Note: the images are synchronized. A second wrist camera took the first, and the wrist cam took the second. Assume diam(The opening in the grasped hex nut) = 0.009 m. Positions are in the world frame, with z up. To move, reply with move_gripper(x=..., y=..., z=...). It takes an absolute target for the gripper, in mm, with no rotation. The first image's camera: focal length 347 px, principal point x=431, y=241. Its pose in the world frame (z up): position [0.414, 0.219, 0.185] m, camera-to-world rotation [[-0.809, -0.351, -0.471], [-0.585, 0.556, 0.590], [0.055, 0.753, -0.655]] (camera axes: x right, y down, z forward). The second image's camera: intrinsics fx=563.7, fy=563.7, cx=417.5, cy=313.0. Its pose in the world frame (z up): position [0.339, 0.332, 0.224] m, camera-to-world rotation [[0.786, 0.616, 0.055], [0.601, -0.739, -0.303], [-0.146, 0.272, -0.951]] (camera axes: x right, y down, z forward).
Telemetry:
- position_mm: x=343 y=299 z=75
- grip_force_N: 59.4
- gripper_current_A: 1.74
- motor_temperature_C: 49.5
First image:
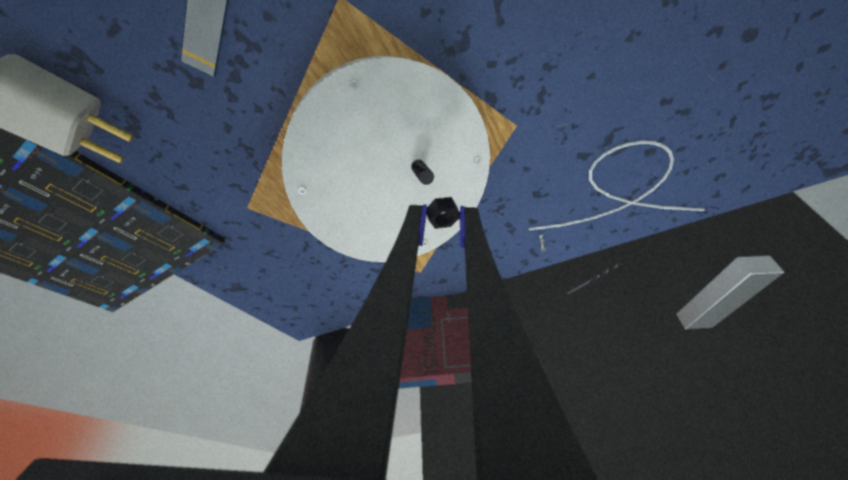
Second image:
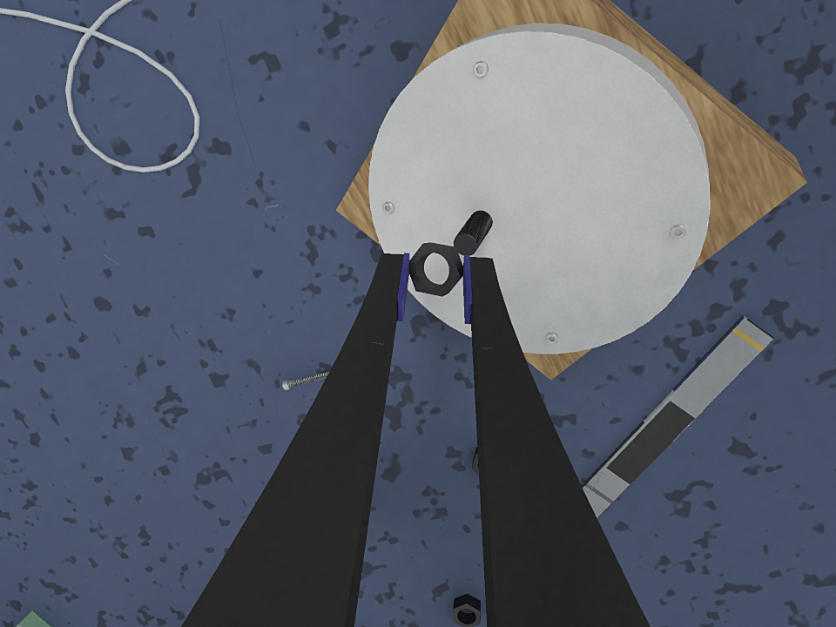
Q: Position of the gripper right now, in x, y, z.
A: x=343 y=299 z=75
